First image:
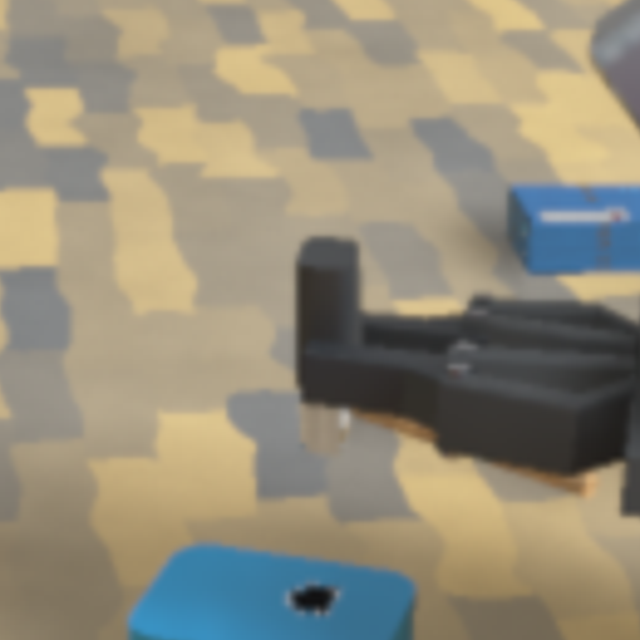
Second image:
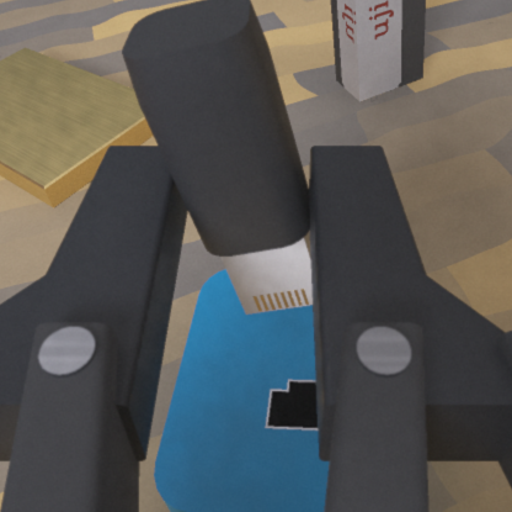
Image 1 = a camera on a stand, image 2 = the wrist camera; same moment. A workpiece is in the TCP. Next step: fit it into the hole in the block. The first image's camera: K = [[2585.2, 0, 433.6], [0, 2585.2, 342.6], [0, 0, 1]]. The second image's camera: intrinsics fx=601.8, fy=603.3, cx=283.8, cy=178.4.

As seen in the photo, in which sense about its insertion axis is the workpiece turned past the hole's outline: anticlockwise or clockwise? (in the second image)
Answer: anticlockwise

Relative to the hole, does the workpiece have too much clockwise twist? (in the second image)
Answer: No.

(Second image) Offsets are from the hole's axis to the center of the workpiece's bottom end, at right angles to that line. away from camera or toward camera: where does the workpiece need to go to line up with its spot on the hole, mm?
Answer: away from camera, 1 mm

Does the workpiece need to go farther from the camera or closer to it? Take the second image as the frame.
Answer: Farther from the camera, by 1 mm.

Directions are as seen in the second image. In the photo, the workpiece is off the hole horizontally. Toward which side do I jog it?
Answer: The left side

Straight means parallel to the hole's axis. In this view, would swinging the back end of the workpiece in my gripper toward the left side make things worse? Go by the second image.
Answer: Yes

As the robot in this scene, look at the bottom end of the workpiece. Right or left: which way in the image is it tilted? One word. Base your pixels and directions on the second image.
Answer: right

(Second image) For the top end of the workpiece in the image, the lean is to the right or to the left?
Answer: left

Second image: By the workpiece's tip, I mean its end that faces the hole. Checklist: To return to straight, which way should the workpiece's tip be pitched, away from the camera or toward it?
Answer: The tip should be pitched 2° away from the camera.
